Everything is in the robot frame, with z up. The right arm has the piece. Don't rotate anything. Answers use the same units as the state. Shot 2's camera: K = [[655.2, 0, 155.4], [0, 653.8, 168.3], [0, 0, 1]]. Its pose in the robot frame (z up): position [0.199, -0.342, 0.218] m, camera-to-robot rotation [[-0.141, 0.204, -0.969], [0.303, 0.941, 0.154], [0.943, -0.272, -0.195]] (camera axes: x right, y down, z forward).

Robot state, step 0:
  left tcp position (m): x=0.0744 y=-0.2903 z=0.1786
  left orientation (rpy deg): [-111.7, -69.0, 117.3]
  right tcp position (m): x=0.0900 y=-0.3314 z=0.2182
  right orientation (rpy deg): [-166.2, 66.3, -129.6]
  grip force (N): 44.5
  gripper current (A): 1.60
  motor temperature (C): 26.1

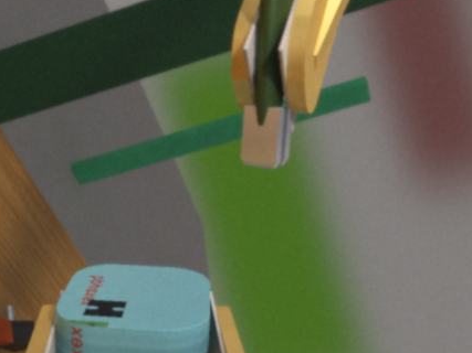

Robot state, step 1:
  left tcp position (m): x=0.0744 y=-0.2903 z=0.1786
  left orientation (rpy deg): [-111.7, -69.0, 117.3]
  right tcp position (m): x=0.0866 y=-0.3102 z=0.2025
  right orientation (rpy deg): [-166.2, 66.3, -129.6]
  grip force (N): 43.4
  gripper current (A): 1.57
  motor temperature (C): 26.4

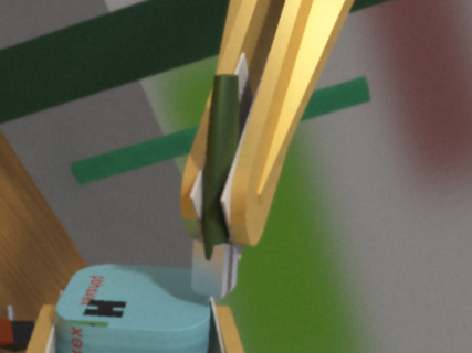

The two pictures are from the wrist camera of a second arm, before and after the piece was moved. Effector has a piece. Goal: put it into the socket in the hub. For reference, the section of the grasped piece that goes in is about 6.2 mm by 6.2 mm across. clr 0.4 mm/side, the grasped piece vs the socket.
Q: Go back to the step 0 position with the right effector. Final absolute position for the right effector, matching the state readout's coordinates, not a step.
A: x=0.0900 y=-0.3314 z=0.2182
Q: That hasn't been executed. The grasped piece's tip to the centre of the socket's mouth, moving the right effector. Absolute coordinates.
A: x=0.0914 y=-0.3138 z=0.1833
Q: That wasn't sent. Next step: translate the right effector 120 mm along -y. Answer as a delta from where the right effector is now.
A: x=0.0000 y=-0.1200 z=0.0000
